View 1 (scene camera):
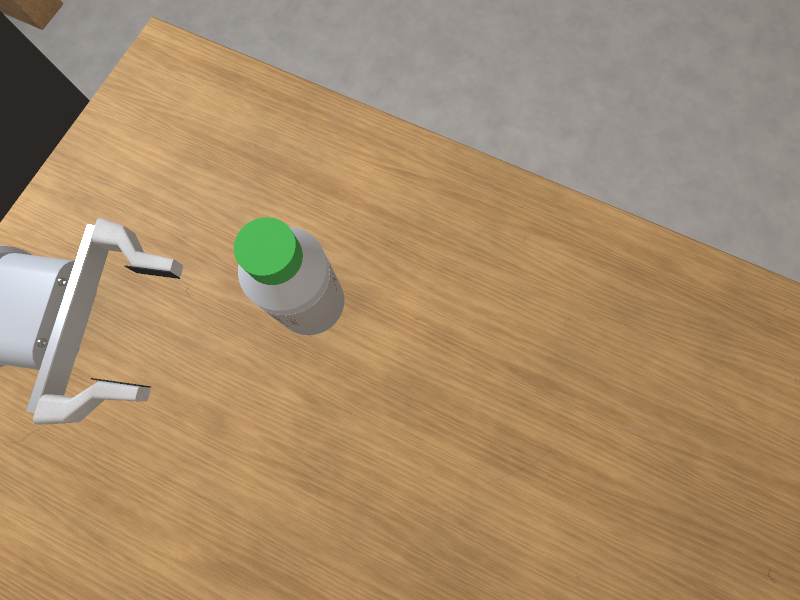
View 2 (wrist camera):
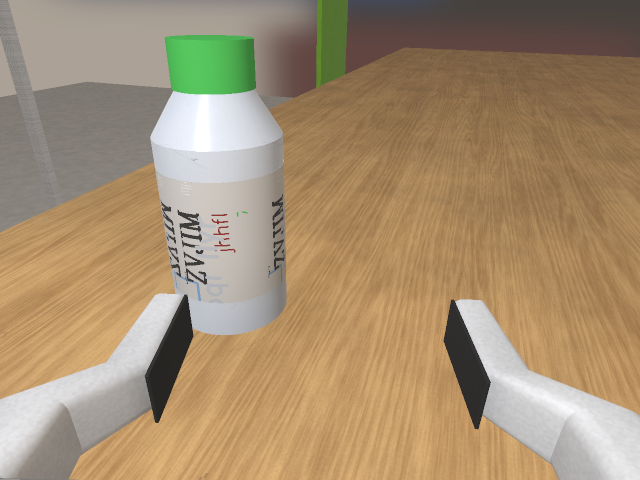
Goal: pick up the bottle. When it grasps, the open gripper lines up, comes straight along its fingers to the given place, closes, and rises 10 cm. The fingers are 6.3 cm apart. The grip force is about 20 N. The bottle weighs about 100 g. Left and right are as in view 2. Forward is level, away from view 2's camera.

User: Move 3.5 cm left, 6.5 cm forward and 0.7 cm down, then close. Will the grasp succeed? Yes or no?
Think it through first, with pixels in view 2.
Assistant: Open fingertips: [145, 225] and [310, 228]
Their height above the table: 3.8 cm
Way in: clear.
The fingers overlap it by 1.8 cm from their tips.
Width at the pads: 4.3 cm
Once gripped, the pads press on it about 15° from head-on.
Weight: about 100 g
Center of mass: [224, 204]
The pads can hold that.
Answer: Yes

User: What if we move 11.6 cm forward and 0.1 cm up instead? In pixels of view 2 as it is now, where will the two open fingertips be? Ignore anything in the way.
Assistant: [253, 163] and [385, 166]

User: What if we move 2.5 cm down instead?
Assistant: [201, 389] and [433, 394]

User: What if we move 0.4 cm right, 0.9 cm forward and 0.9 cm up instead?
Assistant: [211, 264] and [458, 269]
